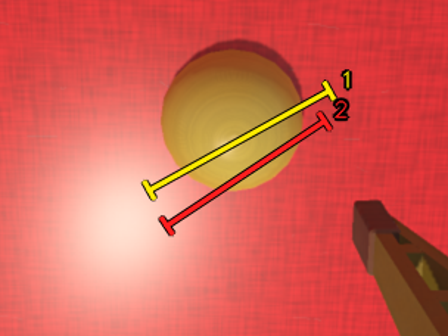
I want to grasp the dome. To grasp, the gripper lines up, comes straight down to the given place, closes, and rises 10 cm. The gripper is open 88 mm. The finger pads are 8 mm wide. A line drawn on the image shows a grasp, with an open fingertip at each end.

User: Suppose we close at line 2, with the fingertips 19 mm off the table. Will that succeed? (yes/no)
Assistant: no
